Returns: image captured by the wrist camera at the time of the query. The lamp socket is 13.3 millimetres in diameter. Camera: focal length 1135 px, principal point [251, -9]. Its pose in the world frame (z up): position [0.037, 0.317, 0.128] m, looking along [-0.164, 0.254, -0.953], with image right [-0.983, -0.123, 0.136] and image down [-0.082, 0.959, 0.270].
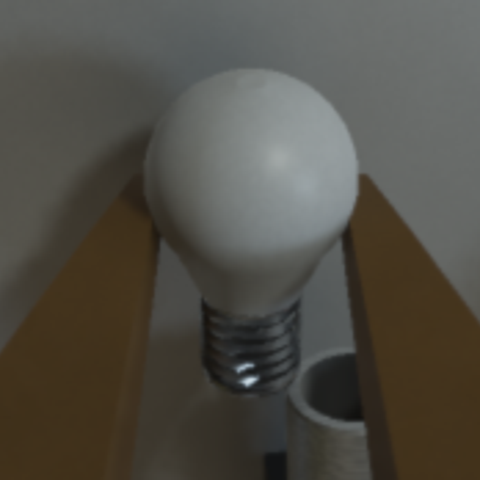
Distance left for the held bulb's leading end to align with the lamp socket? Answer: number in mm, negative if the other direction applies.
-12.3
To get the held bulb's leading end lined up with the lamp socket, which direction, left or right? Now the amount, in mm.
Right, 12.3 mm
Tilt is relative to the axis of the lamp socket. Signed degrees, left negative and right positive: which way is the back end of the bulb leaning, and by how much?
+2°
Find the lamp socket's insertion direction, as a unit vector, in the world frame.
[-0.16, 0.99, 0.00]
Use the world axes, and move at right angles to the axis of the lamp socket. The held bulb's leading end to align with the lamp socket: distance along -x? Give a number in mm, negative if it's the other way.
11.9
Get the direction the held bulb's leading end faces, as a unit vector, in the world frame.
[-0.14, 0.98, -0.13]
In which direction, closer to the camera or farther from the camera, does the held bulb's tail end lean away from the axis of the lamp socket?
Closer
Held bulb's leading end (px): [250, 365]
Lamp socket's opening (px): [355, 386]
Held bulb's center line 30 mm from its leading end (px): [251, 143]
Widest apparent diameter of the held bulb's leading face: 98 px
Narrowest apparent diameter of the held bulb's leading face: 68 px
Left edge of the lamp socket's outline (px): [299, 387]
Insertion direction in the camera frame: [0.03, 0.96, 0.28]
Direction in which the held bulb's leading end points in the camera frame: [0.00, 0.92, 0.40]
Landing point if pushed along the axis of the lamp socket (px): [251, 387]
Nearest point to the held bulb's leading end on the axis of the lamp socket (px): [355, 364]
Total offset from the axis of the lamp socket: 12.3 mm
